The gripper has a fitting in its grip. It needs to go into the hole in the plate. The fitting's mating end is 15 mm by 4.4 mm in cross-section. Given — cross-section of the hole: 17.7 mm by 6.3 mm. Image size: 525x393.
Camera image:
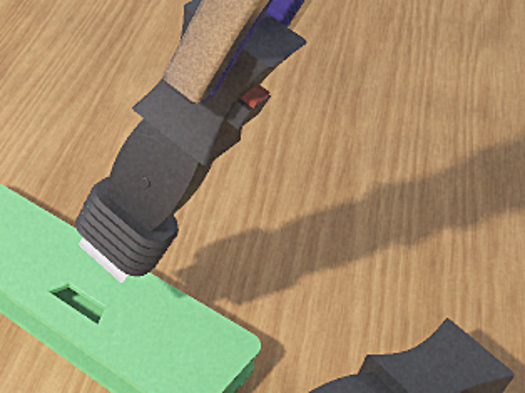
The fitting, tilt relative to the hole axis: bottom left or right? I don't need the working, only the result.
left
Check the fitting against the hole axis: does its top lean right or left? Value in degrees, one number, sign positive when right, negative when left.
16
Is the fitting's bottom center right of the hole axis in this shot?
yes
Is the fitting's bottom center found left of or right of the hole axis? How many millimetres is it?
5.7 mm right
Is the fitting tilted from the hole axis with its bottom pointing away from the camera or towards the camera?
away
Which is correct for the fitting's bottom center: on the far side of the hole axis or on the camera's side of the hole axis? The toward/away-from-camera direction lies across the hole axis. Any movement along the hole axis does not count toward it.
camera's side
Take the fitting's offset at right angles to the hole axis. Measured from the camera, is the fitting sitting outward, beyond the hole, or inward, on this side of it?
Inward
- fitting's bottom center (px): (105, 260)
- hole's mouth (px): (79, 300)
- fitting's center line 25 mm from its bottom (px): (141, 198)
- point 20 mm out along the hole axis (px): (83, 251)
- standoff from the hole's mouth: 21.9 mm
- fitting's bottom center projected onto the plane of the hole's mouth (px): (99, 314)
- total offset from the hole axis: 7.3 mm
